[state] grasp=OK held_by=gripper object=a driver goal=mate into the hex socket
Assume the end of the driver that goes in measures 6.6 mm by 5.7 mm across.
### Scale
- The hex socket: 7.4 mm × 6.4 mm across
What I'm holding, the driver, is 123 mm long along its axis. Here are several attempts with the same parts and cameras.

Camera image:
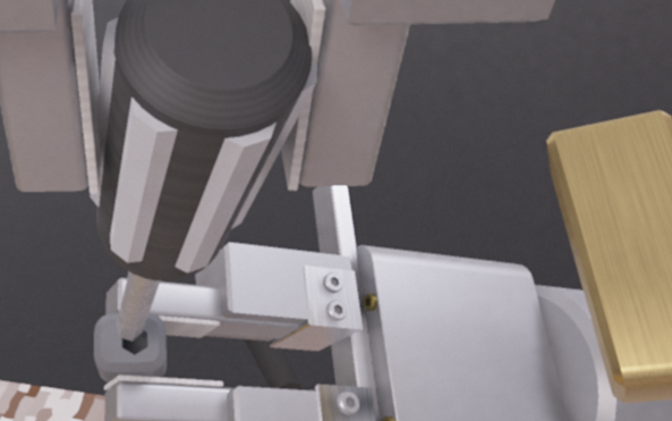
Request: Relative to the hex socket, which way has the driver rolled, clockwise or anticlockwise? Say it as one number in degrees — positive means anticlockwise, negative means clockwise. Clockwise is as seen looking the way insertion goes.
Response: 13.8
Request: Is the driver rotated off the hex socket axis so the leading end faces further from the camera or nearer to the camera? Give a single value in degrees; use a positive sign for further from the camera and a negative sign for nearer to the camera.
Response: 1.8
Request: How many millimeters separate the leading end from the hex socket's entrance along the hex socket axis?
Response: Unclear from nearly end-on: about 0 to 9 mm. A side view would settle it.

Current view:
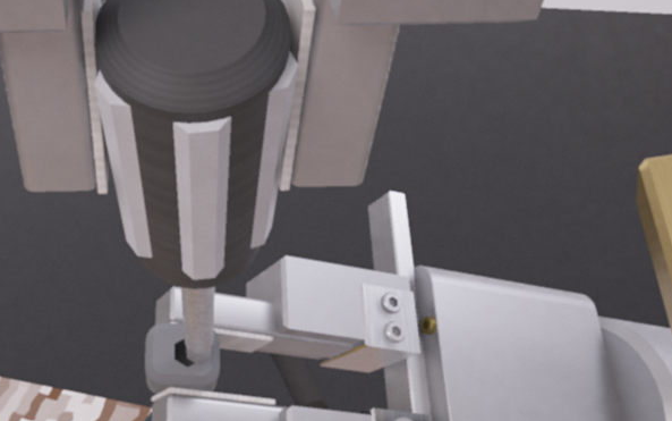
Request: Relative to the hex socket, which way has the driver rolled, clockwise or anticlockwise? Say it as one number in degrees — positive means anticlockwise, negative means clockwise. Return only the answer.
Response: -0.7
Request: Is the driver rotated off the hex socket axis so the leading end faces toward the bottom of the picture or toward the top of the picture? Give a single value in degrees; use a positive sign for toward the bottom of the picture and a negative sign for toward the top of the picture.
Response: 2.3
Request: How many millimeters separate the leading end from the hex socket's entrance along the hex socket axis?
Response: Unclear from nearly end-on: about 0 to 4 mm. A side view would settle it.

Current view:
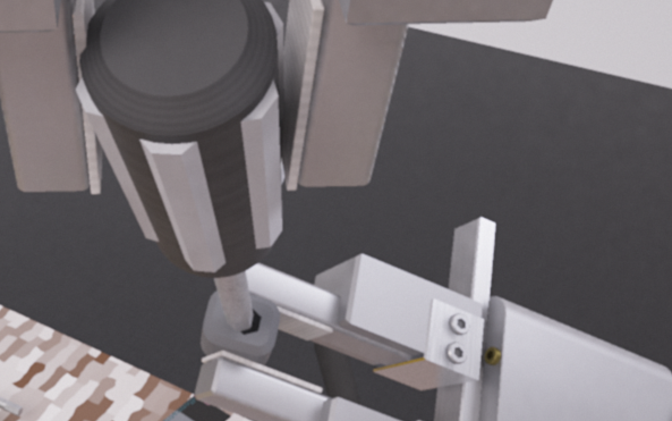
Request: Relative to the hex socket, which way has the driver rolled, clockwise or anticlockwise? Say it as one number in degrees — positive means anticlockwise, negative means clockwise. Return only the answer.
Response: 0.7
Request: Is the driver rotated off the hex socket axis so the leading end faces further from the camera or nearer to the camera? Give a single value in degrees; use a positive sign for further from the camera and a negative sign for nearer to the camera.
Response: 5.0
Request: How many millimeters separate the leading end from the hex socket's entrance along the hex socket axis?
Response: 2.1 mm

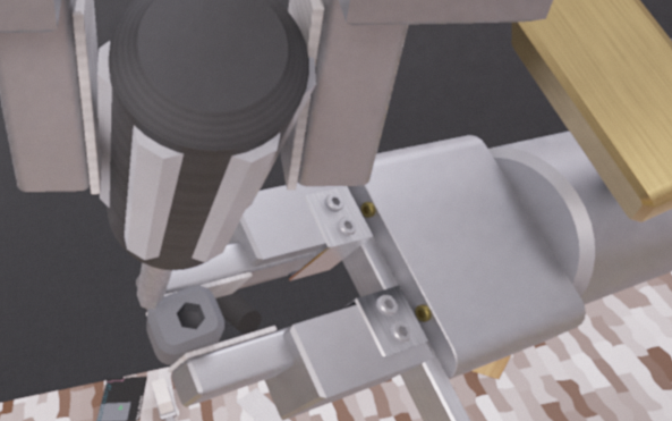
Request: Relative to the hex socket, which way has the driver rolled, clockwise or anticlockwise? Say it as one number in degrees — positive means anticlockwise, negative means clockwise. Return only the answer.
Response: 0.4
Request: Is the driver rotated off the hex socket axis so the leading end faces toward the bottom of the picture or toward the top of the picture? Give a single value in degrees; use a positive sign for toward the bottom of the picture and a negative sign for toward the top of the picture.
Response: -3.1
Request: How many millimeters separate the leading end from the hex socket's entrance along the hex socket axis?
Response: Unclear from nearly end-on: about 0 to 8 mm. A side view would settle it.

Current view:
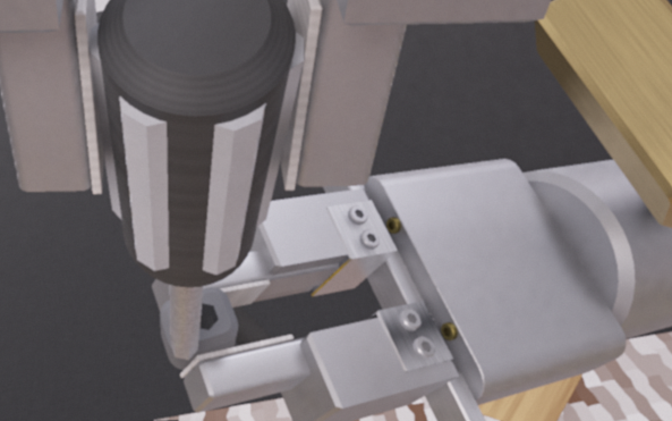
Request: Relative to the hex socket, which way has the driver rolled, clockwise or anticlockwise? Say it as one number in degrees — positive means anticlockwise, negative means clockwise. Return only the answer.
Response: 0.3
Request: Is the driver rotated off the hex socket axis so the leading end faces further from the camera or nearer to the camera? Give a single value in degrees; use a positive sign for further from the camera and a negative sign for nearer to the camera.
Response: 0.0
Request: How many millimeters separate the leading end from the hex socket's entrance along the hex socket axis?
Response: 1.5 mm

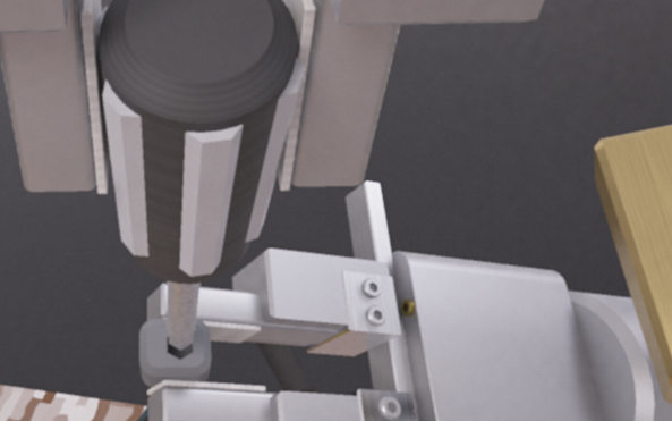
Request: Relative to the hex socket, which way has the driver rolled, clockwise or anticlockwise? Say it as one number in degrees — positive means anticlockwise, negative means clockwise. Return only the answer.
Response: 0.0
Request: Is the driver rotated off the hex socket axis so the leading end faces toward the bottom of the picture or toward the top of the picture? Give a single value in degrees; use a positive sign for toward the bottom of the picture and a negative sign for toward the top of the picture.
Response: 0.0
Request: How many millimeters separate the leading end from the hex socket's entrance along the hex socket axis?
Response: Unclear from nearly end-on: about 0 to 11 mm. A side view would settle it.
